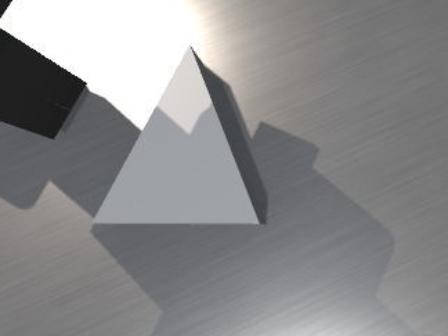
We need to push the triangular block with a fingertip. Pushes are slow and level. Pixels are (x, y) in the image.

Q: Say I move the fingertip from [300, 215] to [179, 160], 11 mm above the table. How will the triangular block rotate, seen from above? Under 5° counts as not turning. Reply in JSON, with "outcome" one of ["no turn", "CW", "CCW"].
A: {"outcome": "CW"}
